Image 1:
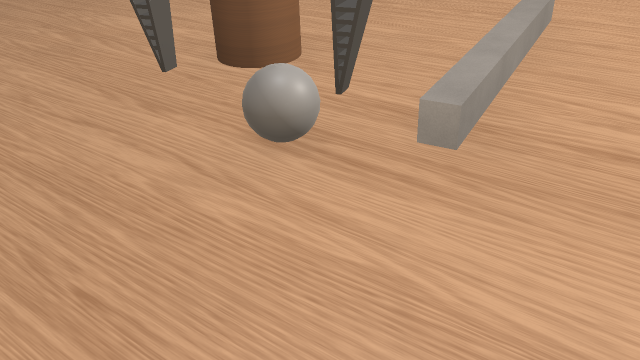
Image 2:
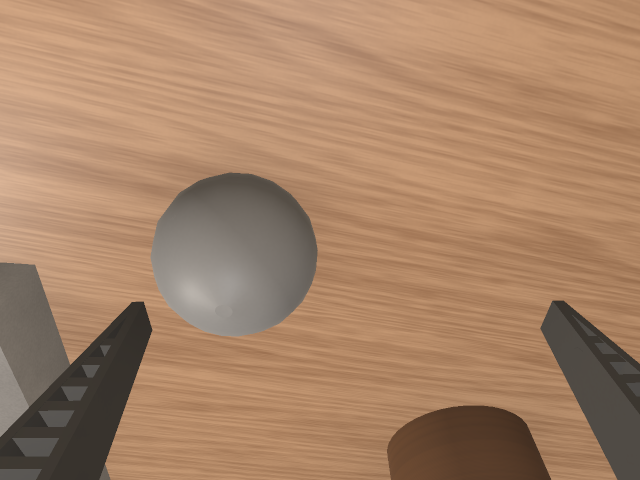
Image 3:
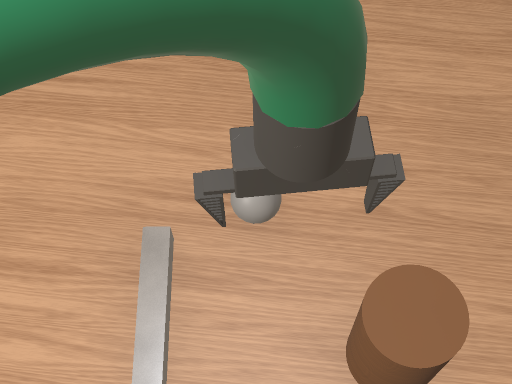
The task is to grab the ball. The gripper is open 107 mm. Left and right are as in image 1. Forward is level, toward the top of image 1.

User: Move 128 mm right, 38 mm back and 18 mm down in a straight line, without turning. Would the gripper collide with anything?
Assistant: Yes
